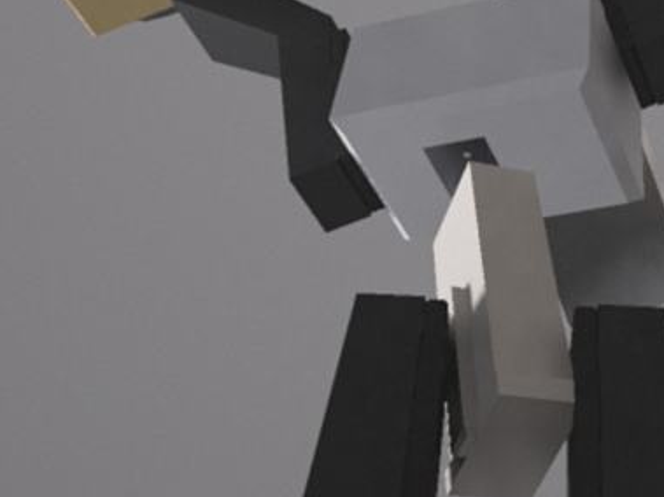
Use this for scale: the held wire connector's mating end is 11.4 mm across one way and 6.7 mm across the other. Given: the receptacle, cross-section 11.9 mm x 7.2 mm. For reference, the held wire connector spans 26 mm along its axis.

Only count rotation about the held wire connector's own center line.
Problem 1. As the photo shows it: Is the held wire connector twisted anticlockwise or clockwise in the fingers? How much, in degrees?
Clockwise, 17.7°
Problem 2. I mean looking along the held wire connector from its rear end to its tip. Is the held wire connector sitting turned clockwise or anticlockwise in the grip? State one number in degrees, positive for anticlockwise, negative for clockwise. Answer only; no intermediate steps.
-17.7
